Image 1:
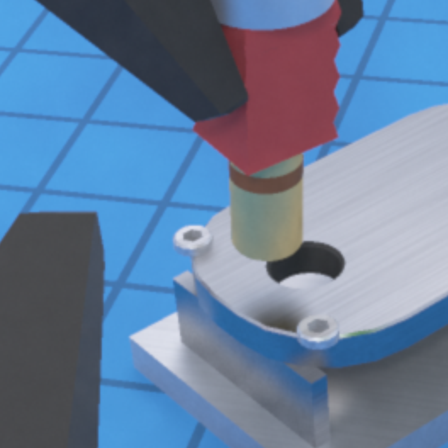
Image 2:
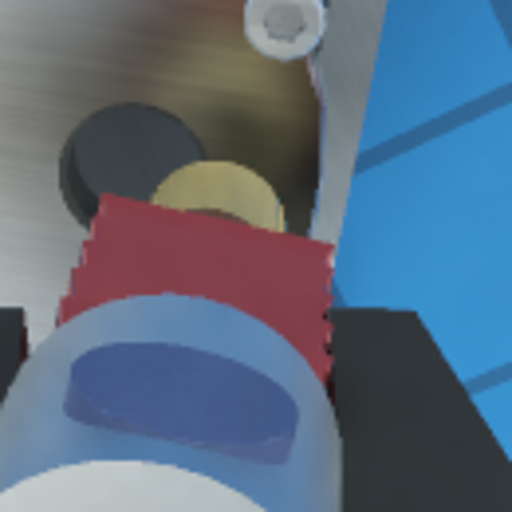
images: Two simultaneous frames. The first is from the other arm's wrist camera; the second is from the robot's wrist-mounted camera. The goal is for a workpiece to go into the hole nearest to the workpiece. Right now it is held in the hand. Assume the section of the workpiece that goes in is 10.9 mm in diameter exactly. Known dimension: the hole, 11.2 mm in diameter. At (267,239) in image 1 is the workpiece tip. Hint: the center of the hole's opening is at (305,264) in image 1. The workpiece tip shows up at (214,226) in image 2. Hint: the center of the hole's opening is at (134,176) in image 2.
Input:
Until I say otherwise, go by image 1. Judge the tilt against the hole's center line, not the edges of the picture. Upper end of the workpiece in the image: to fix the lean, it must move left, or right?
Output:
left
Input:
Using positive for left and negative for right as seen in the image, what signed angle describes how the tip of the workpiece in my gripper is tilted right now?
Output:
3°
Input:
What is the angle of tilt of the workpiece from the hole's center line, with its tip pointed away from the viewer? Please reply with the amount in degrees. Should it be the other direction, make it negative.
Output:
2
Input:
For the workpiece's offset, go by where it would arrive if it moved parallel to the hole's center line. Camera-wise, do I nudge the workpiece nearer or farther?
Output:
farther
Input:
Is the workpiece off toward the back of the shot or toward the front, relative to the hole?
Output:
Toward the front
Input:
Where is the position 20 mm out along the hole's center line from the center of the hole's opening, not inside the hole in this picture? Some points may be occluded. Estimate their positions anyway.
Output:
(298,156)
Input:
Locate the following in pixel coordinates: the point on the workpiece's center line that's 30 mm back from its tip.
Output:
(264,70)
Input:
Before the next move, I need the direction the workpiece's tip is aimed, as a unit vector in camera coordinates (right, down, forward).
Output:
[0.01, 0.76, 0.65]
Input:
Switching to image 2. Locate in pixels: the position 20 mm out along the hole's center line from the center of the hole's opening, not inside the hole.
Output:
(109,274)
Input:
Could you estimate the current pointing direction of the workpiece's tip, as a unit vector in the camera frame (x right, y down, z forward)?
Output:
[0.09, -0.41, 0.91]
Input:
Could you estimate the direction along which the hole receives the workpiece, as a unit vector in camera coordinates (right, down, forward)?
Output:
[0.08, -0.47, 0.88]
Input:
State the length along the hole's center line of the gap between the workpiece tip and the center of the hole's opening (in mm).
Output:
8.4 mm
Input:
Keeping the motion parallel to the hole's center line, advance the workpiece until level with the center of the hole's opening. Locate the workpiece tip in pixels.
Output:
(220,188)
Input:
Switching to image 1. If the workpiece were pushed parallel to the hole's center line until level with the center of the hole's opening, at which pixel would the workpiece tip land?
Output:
(270,284)
